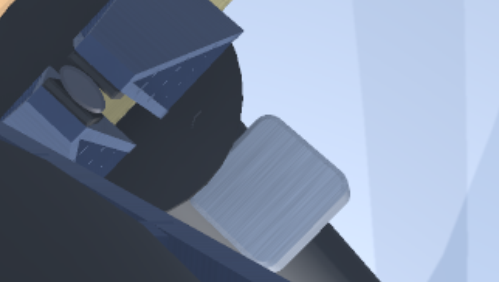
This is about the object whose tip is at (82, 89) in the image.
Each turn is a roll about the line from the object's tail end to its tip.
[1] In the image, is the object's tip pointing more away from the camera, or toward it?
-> toward

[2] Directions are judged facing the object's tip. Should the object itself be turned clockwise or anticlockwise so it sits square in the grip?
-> anticlockwise
